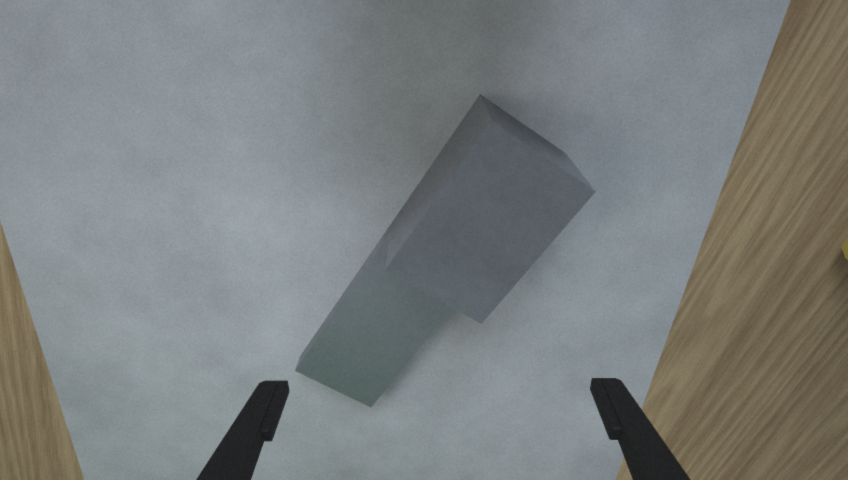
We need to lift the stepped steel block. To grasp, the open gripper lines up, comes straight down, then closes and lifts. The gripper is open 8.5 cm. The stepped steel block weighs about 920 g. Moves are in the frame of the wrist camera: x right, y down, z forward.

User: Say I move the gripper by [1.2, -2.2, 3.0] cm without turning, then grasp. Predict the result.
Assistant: It slips out as the fingers close.

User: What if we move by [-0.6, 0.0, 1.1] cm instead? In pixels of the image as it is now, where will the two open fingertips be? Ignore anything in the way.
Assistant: [279, 374] and [558, 372]

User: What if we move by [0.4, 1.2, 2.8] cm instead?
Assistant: [323, 396] and [575, 394]

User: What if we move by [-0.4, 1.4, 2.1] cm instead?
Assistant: [293, 410] and [555, 409]

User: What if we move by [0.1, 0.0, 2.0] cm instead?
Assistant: [309, 367] and [573, 365]
